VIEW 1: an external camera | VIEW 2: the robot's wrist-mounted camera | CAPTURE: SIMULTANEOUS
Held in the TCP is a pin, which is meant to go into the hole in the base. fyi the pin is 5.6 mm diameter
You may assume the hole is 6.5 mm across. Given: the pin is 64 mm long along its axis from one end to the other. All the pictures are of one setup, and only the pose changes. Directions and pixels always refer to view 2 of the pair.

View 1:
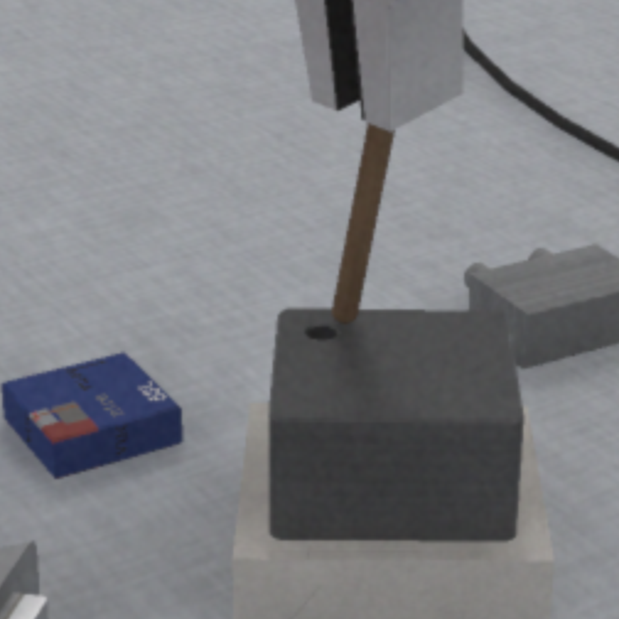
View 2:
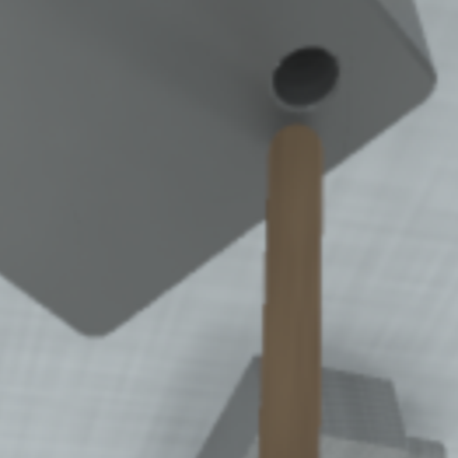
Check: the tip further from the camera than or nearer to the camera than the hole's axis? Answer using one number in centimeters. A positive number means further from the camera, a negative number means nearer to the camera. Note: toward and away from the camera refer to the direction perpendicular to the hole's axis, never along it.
+0.57
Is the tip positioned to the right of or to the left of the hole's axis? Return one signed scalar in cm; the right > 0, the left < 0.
-0.21
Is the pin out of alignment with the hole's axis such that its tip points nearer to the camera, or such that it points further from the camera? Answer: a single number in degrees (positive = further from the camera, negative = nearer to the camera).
-2
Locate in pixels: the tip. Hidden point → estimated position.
(296, 134)
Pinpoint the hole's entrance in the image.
(306, 80)

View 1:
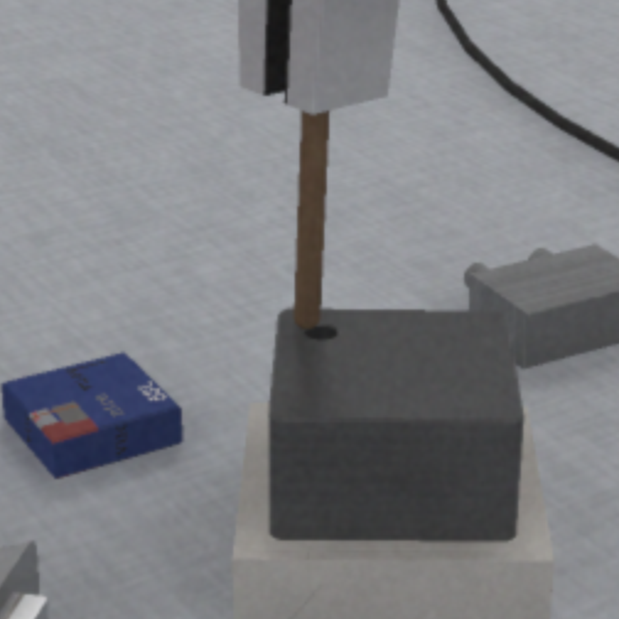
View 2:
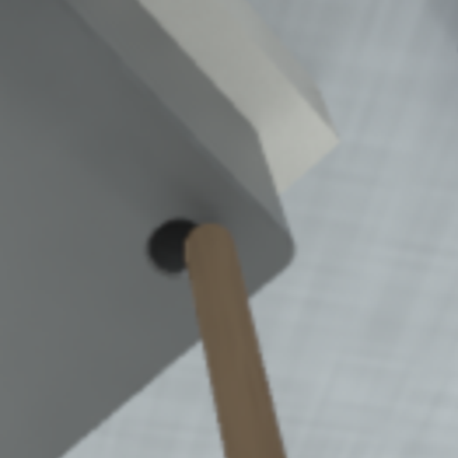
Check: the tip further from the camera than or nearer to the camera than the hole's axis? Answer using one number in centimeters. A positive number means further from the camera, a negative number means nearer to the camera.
-0.04
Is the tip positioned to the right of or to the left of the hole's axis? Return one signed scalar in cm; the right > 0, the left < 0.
+0.34
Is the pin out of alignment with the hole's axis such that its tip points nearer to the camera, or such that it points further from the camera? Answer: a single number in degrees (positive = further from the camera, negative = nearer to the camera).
-2
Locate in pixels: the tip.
(207, 236)
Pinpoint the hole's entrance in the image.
(177, 247)

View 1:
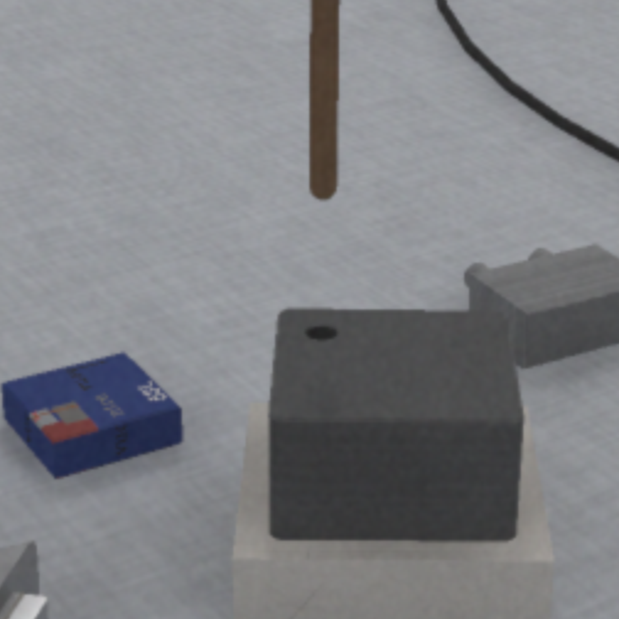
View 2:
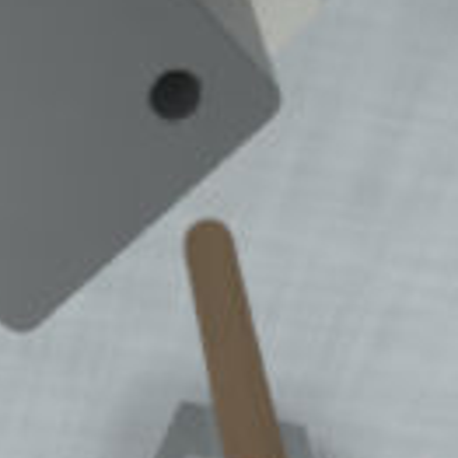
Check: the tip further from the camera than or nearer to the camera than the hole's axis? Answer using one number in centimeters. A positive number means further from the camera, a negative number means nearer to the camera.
0.00
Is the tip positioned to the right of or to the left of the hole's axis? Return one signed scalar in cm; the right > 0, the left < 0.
0.00
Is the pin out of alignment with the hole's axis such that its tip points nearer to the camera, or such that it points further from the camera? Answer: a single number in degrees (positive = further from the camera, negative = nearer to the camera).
0
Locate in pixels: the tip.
(205, 231)
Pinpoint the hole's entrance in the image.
(175, 97)

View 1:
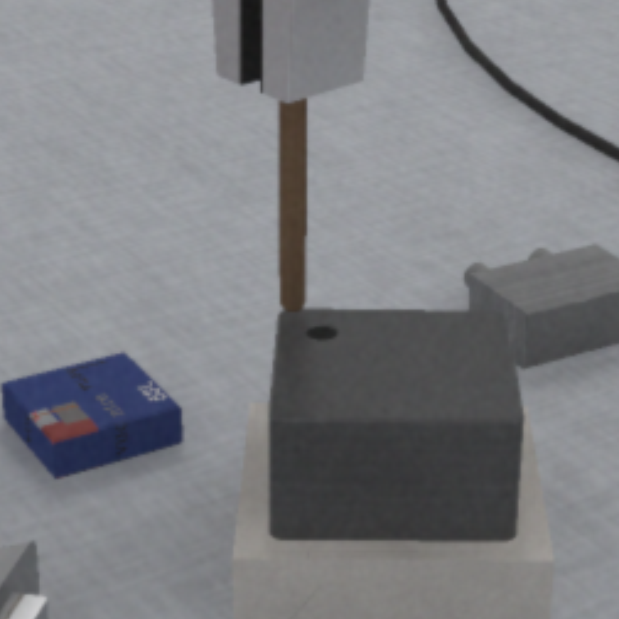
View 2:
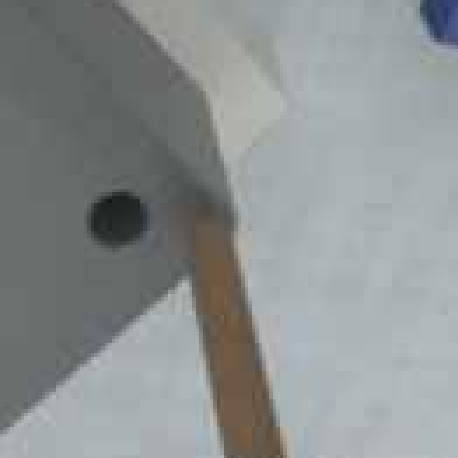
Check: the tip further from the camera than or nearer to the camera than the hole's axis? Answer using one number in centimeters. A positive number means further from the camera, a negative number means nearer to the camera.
+0.28
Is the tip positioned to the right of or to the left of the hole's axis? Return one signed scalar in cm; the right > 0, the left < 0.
+0.91
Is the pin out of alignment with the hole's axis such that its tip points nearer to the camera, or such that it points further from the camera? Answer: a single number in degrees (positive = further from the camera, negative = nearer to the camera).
0
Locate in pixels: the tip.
(205, 231)
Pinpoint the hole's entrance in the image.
(118, 221)

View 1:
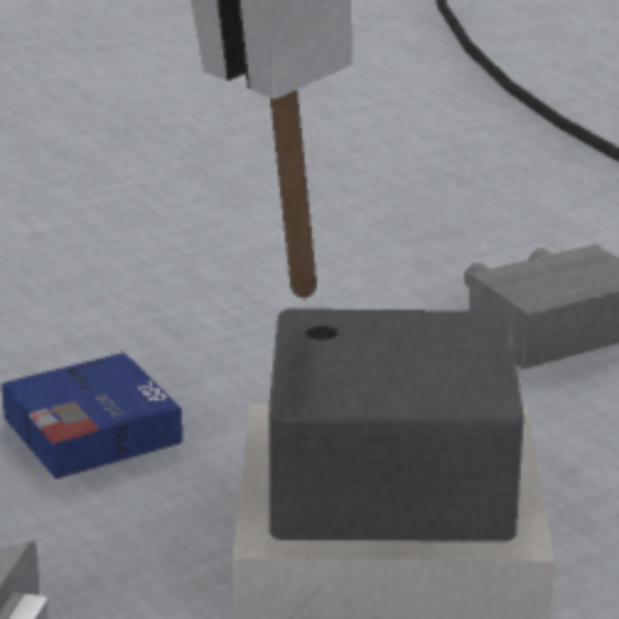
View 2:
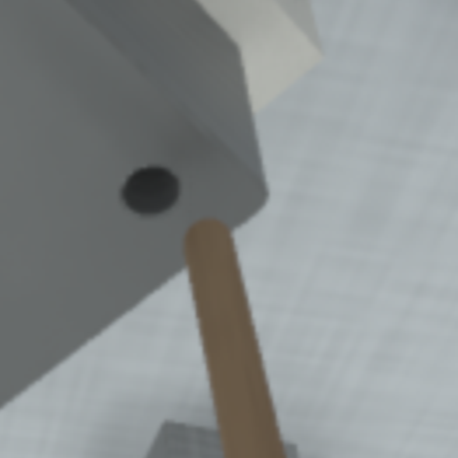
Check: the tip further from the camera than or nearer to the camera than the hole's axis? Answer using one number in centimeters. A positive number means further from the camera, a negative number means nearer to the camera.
+0.13
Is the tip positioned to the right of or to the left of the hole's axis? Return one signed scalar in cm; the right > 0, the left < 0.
+0.53
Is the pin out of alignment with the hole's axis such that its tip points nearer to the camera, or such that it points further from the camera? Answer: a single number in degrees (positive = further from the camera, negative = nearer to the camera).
+7
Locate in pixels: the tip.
(205, 231)
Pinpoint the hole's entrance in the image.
(151, 193)
